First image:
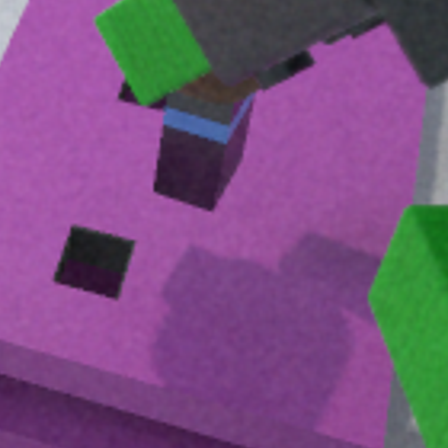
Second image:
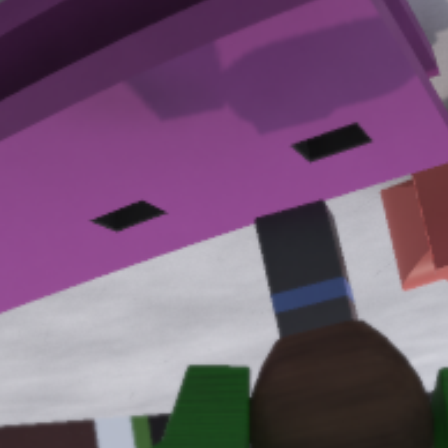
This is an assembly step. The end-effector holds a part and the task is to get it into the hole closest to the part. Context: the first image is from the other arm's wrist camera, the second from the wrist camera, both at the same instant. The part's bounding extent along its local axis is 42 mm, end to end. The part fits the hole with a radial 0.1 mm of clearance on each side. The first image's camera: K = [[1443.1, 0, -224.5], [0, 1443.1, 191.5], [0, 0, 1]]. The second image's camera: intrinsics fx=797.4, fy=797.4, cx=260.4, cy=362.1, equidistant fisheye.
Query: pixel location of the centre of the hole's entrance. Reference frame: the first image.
[94, 261]
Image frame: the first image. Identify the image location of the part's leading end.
[197, 178]
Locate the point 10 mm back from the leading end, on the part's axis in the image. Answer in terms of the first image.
[208, 113]
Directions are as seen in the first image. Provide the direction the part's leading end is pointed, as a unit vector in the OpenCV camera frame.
[0.07, 0.73, 0.68]
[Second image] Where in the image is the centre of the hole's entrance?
[332, 143]
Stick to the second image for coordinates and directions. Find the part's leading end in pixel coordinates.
[294, 215]
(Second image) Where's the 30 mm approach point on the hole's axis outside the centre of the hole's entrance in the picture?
[374, 336]
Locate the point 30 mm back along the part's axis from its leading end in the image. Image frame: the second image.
[343, 432]
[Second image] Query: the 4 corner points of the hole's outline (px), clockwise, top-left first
[292, 145], [355, 123], [370, 141], [311, 161]
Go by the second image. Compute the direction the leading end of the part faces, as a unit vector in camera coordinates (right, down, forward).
[-0.21, -0.97, 0.13]
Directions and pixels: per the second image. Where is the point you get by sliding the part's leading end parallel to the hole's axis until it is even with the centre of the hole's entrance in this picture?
[277, 132]
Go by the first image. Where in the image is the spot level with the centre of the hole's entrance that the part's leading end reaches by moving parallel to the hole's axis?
[176, 253]
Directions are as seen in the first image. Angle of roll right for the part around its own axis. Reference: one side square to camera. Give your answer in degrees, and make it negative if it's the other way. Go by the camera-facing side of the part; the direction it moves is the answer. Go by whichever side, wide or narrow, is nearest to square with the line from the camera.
-14
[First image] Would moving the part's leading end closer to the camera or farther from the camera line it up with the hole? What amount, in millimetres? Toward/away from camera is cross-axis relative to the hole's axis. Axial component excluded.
Closer, 4.7 mm
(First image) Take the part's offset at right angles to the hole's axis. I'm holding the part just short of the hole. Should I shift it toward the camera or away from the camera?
I should shift it toward the camera.
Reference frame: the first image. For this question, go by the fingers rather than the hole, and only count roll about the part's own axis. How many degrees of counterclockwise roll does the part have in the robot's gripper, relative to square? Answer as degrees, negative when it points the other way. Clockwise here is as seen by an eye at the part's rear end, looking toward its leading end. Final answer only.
+14
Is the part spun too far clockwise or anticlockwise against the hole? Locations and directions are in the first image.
clockwise
